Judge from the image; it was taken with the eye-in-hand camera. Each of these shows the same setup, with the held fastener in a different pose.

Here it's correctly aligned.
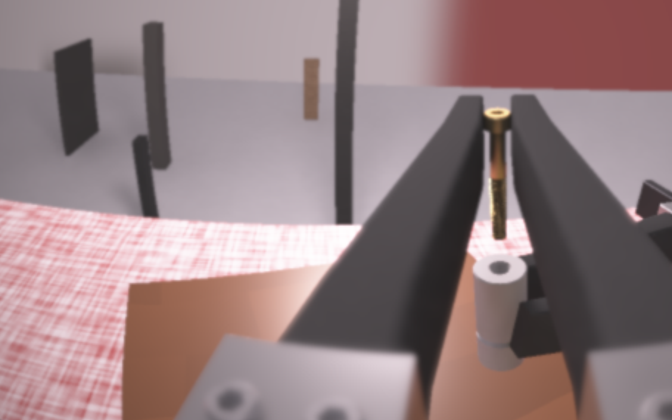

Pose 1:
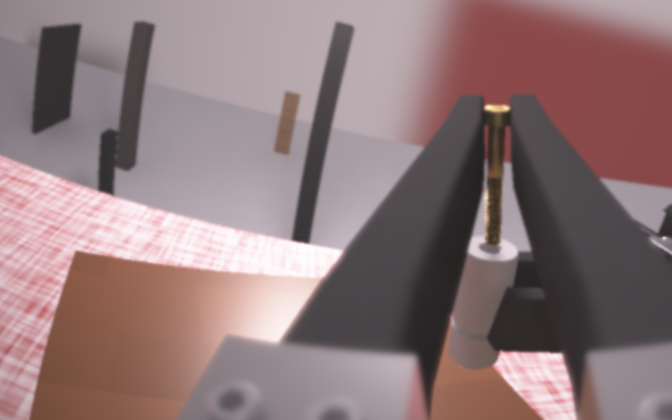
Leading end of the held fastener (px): (492, 242)

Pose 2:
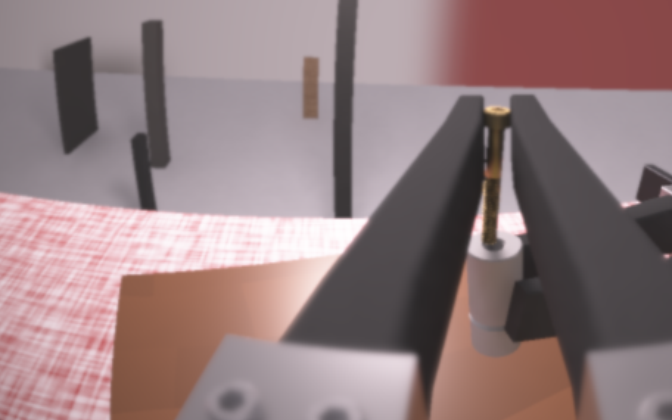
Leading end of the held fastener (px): (488, 240)

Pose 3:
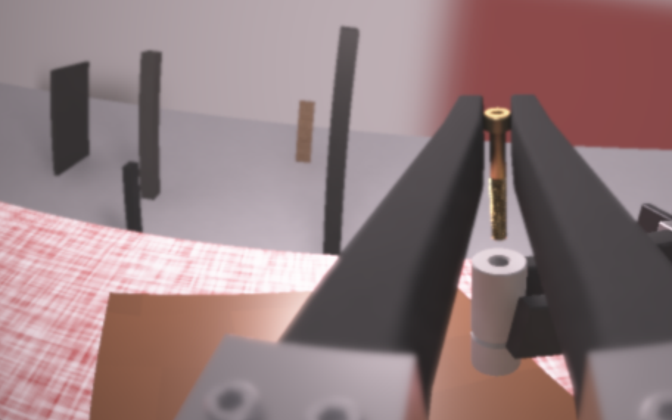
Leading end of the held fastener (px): (499, 237)
